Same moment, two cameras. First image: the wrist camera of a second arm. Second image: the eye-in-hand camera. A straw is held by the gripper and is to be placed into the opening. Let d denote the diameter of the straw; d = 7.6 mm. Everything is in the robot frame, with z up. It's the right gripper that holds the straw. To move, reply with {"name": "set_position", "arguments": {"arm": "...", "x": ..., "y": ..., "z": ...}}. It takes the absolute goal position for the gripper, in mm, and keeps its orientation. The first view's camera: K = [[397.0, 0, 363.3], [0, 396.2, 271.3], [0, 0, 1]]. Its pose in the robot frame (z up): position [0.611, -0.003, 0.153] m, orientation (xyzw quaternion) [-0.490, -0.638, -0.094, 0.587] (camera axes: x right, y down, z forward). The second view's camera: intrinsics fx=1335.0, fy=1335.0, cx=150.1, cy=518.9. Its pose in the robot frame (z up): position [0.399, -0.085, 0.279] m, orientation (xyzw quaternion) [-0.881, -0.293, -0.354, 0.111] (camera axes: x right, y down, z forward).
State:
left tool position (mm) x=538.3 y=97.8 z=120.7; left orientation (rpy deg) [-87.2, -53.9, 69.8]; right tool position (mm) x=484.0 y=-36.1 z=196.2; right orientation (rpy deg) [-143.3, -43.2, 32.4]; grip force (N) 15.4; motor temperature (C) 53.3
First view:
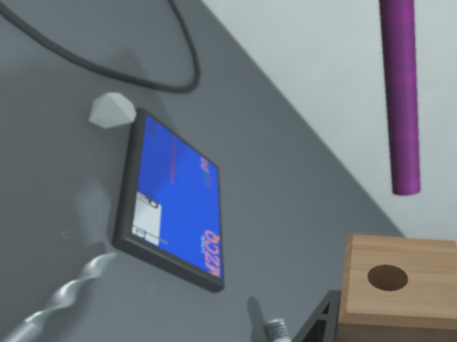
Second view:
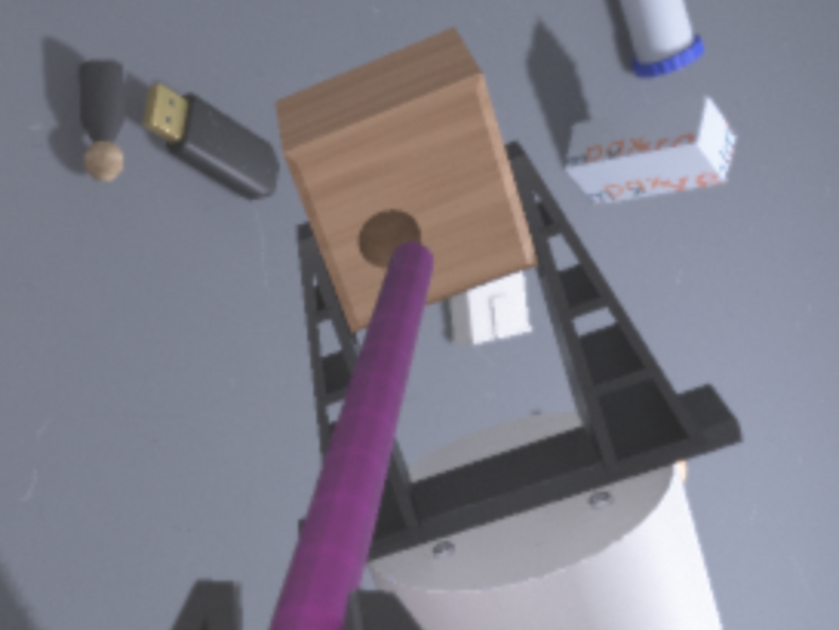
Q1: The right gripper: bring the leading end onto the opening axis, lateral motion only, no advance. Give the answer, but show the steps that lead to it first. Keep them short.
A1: Now at x=484.0 y=-36.1 z=196.2
Move by x=4.8 y=-2.8 z=-2.7
x: 484.0 + 4.8 = 488.8
y: -36.1 - 2.8 = -38.9
z: 196.2 - 2.7 = 193.5
Final answer: {"name": "set_position", "arguments": {"arm": "right", "x": 488.8, "y": -38.9, "z": 193.5}}

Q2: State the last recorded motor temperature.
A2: 53.3 C

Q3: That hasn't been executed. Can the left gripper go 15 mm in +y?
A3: {"name": "set_position", "arguments": {"arm": "left", "x": 538.3, "y": 112.8, "z": 120.7}}
